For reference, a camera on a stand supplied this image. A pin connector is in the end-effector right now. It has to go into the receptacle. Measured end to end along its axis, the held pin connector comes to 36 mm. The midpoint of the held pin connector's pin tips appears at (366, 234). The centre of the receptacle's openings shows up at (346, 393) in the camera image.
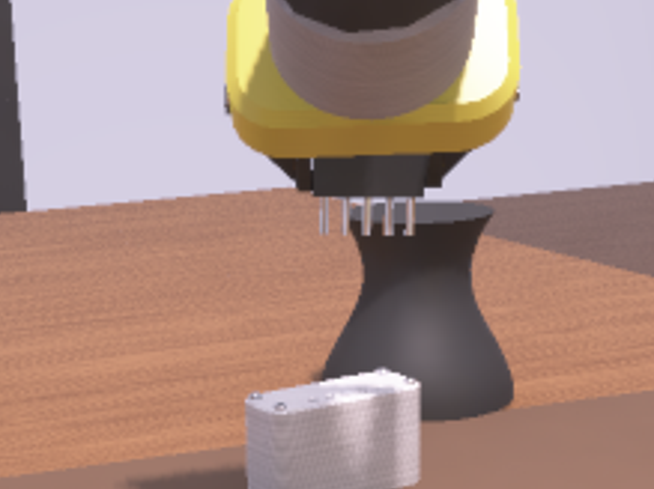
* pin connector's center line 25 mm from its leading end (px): (369, 167)
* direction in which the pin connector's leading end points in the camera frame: [0.00, 0.93, 0.36]
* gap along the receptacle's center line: 0.0680 m
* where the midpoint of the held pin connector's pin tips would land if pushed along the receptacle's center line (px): (366, 407)
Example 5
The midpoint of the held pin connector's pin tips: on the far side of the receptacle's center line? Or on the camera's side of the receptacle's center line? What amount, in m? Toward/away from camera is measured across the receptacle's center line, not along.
Unclear from this view: somewhere between 0.0370 m to the camera's side and 0.0180 m to the camera's side. I'd look again from closer, or from another side.
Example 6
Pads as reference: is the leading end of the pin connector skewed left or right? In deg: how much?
left, 3 degrees
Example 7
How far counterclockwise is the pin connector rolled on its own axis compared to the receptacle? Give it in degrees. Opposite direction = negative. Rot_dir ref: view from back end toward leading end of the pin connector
-35
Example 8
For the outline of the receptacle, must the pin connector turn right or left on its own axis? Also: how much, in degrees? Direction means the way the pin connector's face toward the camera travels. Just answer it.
right, 35 degrees
